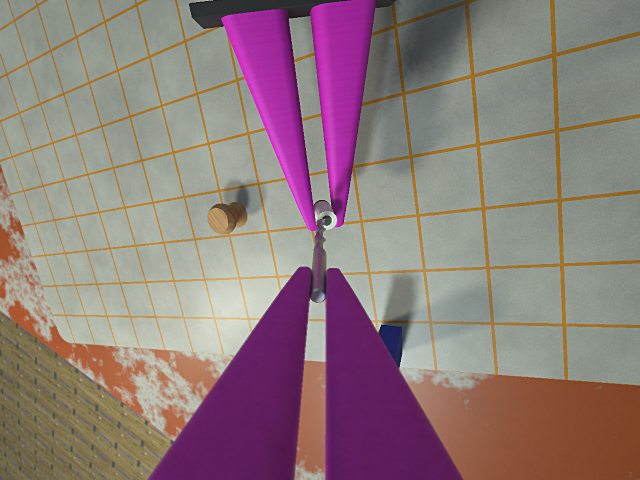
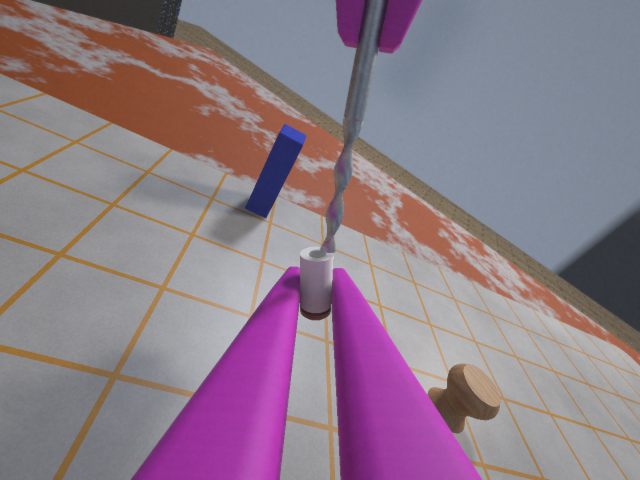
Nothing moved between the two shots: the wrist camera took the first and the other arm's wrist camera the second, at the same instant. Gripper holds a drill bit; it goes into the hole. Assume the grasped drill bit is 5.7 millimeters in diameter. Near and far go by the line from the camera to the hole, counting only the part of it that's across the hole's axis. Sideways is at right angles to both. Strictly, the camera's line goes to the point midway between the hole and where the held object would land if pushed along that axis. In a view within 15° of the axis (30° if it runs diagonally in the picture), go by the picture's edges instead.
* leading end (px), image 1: (321, 221)
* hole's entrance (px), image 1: (327, 220)
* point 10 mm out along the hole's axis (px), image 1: (329, 226)
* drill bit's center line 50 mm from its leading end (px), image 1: (319, 261)
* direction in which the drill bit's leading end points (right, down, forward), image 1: [0.03, -0.36, 0.93]
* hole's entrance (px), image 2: (316, 253)
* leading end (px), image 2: (327, 251)
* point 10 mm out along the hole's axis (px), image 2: (317, 225)
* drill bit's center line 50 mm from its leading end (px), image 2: (359, 87)
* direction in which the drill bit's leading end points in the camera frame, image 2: [-0.16, 0.90, 0.40]
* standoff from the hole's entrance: 1 mm
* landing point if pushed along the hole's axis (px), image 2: (327, 254)
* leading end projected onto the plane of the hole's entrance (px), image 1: (320, 220)

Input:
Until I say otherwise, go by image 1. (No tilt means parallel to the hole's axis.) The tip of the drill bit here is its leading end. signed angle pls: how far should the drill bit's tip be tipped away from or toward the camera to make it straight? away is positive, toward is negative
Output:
-3.4°

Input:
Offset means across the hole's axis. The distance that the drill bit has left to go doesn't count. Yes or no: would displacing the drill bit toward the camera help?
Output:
No

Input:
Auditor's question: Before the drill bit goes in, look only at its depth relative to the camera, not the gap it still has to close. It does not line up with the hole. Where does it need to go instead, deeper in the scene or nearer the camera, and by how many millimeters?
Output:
Deeper in the scene, 2 mm
